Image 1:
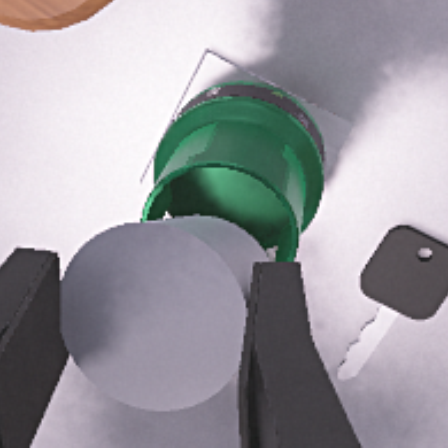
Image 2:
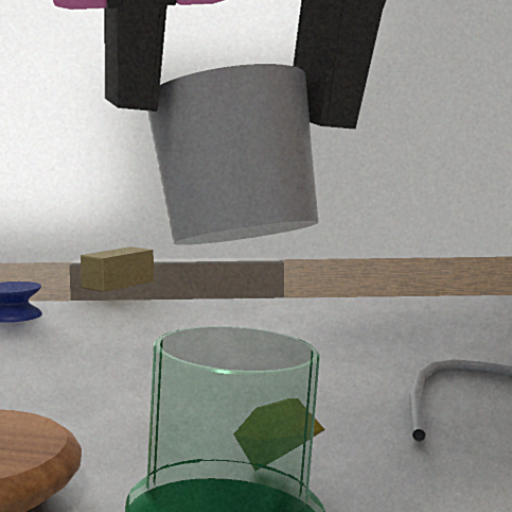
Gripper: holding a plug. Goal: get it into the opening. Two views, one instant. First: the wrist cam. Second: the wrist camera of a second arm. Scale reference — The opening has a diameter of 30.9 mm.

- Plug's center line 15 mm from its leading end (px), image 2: [234, 158]
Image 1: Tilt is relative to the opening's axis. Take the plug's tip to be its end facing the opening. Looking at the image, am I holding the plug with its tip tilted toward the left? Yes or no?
No
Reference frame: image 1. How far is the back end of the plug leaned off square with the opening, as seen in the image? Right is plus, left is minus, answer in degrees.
-12°
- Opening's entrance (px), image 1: [218, 235]
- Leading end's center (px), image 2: [245, 233]
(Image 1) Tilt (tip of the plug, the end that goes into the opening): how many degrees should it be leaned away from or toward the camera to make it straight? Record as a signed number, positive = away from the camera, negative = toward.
-13°
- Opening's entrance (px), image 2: [236, 347]
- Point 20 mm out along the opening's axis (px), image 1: [204, 275]
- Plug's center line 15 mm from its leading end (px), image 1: [176, 302]
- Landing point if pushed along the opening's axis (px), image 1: [218, 240]
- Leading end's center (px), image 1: [201, 288]
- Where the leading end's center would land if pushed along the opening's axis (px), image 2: [238, 348]
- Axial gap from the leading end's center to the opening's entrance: 23.4 mm
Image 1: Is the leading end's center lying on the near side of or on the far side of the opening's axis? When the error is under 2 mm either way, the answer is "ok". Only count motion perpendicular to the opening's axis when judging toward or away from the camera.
ok
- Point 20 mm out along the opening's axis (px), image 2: [243, 249]
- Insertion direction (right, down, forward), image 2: [-0.06, 0.98, 0.18]
